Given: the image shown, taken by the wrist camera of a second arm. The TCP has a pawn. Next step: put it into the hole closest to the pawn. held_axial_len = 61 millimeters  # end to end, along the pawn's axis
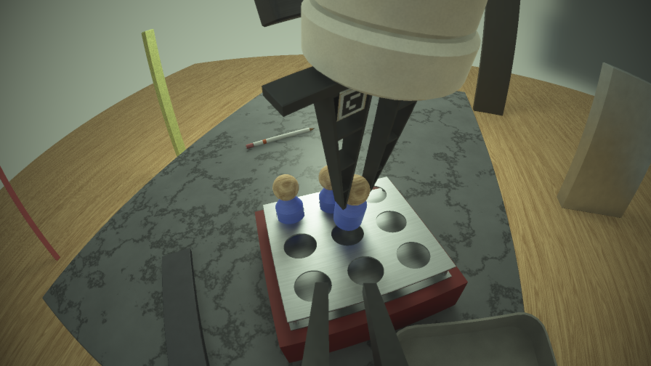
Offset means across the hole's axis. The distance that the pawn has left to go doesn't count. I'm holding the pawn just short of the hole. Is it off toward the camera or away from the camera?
It's off away from the camera.
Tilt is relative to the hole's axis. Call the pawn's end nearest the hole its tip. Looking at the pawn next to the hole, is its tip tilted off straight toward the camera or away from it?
Its tip is tilted off away from the camera.
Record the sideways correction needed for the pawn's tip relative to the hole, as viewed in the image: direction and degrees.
Right, 7°
